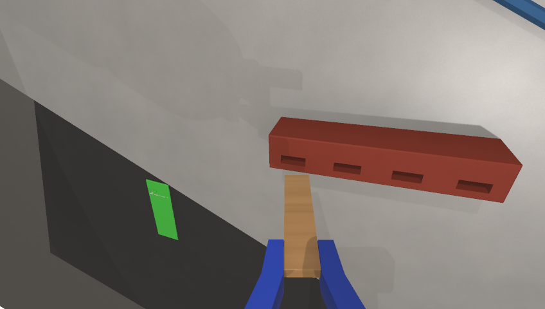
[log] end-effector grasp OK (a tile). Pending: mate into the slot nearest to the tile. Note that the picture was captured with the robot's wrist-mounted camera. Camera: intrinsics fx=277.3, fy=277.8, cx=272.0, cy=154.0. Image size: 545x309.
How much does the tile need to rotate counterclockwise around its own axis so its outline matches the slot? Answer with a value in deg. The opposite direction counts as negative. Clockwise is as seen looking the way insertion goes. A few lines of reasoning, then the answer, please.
Across its tip, its midline runs from [284, 178] to [308, 178]
Matched to the slot, that would run from [284, 177] to [308, 178]
So it's rolled about 1° counterclockwise
Answer: -1
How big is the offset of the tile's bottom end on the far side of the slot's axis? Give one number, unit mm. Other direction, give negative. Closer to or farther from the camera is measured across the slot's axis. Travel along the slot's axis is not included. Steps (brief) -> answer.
Tip at [296, 178], slot at [292, 160]
Gap along the axis ≈ 9.3 mm
Pushed straight in, it lands at [299, 170]
Its miss has a component of 6.6 px away from the camera
Scale that way ≈ 1.15 px/mm
Offset = 6.6 / 1.15 = 5.7 mm
Answer: 5.7
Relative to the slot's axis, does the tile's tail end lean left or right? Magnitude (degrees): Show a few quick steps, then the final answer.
Tip at [296, 178]
50 mm back along its center line: [299, 230]
If it were straight, that would be at [276, 230]
The difference has a component of 21.9 px right
At about 1.88 px/mm, that's 21.9 / 1.88 = 11.6 mm
Its tail end leans asin(11.6 / 50) = 13° that way, so its tip points left
Answer: 13 degrees right
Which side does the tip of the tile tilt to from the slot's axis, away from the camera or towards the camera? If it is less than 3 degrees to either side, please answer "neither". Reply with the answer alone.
Away
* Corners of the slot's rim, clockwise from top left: [280, 155], [305, 158], [305, 166], [280, 163]
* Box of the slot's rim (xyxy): [280, 155, 305, 166]
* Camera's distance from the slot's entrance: 19.7 cm
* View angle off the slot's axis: 34 degrees
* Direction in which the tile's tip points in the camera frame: [0.04, -0.48, 0.87]
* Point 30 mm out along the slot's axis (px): [281, 185]
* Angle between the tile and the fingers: 0 degrees
